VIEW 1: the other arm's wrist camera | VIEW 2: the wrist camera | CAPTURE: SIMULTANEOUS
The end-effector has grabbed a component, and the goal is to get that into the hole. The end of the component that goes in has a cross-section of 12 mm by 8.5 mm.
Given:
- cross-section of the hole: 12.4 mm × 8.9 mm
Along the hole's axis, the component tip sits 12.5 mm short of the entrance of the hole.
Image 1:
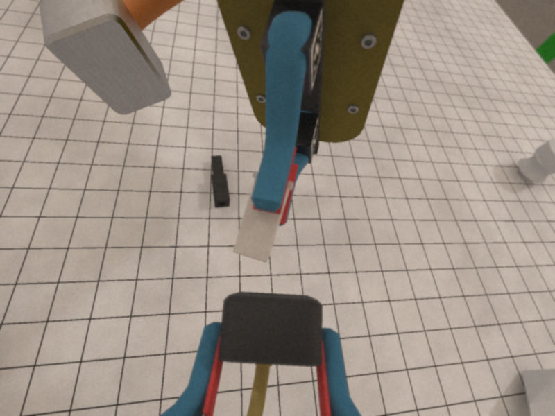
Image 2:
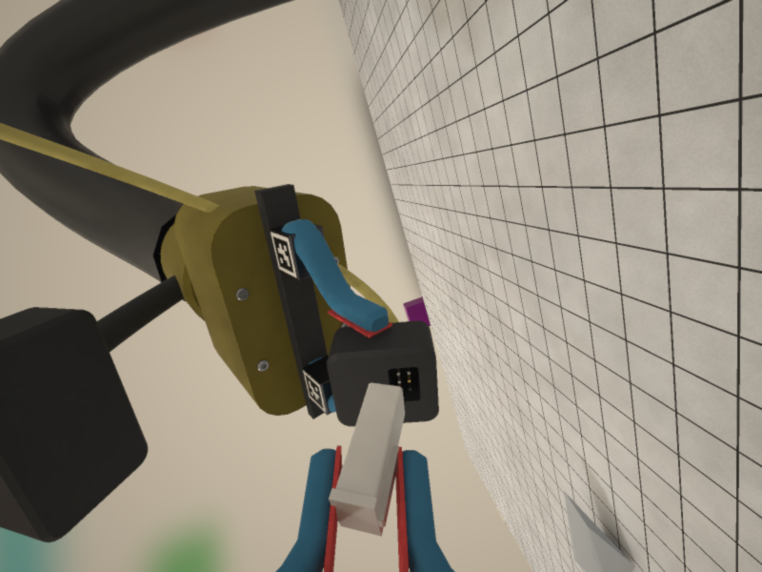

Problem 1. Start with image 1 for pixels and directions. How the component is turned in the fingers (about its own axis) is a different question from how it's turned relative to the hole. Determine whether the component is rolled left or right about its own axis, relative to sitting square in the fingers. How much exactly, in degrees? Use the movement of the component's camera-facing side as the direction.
8 degrees right

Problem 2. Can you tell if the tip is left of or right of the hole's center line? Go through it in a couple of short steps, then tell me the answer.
Tip at [251, 255], hole at [267, 293]
Gap along the axis ≈ 12.5 mm
Pushed straight in, it lands at [248, 293]
Its miss has a component of 19.5 px left
Scale that way ≈ 2.94 px/mm
Offset = 19.5 / 2.94 = 6.6 mm
So: left

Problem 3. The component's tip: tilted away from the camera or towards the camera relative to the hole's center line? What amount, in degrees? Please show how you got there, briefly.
If it were straight, the component would be seen about 95° from end-on
It's seen about 79° from end-on
Its back end leans 95 - 79 = 16° towards the camera, so its tip points away from the camera
So: 16 degrees away

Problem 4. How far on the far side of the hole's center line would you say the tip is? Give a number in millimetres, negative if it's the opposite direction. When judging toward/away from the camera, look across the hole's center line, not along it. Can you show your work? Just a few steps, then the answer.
Image 1: tip at [251, 255], hole at [267, 293]
Image 2: tip at [387, 398], hole at [404, 385]
Let g be the gap along the axis, d the offset away from image 1's camera, and s the offset to the right in image 1
s ≈ -6.6 mm
In image 1 it looks 12.3 mm out along the axis: 1.0 g + 0.04 d = 12.3
In image 2 it looks -4.6 mm across the axis (right is positive): 1.0 d + 0.08 s = -4.6
Solving: g = 12.5 mm, d = -4.1 mm
So: -4.1

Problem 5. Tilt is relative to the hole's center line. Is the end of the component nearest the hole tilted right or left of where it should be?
left
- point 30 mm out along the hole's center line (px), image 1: [272, 210]
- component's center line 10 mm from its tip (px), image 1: [259, 227]
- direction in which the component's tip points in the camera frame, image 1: [-0.28, 0.96, -0.01]
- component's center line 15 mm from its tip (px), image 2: [372, 455]
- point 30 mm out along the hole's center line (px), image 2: [410, 475]
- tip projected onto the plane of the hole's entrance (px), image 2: [387, 368]

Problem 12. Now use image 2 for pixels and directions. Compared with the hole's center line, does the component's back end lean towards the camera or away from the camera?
away

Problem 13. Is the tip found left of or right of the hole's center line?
left

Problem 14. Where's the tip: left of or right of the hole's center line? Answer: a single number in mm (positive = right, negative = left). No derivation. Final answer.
-4.8
